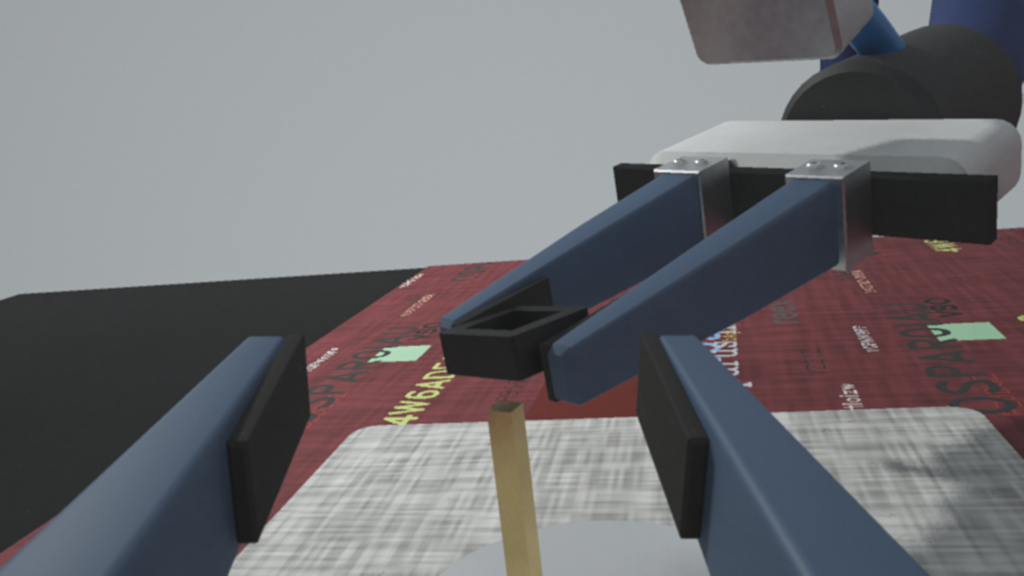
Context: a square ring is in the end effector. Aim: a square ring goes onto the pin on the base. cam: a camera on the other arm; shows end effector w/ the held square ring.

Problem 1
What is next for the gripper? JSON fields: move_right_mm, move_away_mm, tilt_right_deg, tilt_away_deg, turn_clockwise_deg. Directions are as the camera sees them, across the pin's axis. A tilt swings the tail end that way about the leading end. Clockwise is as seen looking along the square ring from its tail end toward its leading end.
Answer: {"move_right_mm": -4.7, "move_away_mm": 0.7, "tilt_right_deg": 4, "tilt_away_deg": -3, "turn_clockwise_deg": -20}
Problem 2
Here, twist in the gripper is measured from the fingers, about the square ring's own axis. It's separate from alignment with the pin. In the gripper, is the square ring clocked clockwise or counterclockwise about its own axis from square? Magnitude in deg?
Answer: 0°
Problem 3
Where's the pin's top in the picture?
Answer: (504, 406)
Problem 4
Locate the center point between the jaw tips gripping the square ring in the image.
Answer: (500, 362)
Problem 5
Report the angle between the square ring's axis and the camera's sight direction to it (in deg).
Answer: 76°
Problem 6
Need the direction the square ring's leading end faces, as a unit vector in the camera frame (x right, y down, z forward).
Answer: [0.18, 0.97, 0.16]
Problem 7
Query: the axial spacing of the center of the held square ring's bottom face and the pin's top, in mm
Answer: 10.5 mm
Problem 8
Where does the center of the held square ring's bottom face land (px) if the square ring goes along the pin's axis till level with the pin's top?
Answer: (525, 405)
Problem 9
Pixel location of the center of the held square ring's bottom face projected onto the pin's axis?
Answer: (499, 363)
